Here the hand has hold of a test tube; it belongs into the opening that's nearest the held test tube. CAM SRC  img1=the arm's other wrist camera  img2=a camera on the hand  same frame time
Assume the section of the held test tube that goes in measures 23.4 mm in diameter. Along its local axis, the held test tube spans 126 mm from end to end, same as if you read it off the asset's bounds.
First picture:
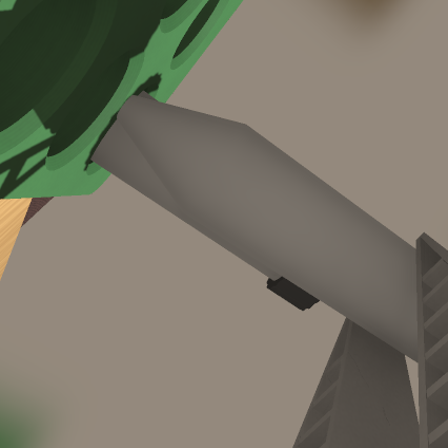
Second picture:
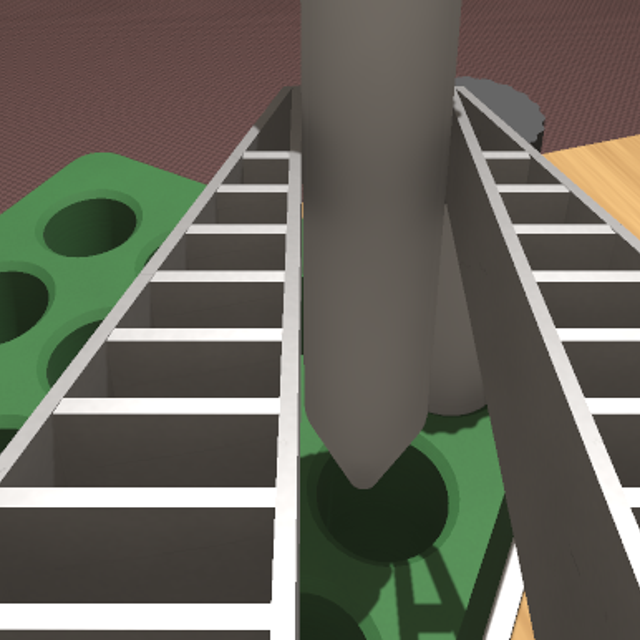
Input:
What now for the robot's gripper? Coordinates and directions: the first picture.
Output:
Move the test tube 3.7 mm toward the bottom of the picture and 1.9 mm to the far side. Then guide it straight in.
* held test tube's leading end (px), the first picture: (125, 106)
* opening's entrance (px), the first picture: (97, 109)
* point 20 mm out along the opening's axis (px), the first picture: (183, 169)
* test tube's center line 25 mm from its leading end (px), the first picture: (230, 178)
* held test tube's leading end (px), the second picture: (362, 475)
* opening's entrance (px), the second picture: (382, 488)
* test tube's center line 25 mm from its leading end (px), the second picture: (366, 386)
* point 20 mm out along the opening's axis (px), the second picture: (387, 421)
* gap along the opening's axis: 4.0 mm
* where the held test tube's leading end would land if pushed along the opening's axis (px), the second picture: (362, 488)
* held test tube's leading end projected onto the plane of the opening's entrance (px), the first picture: (107, 93)
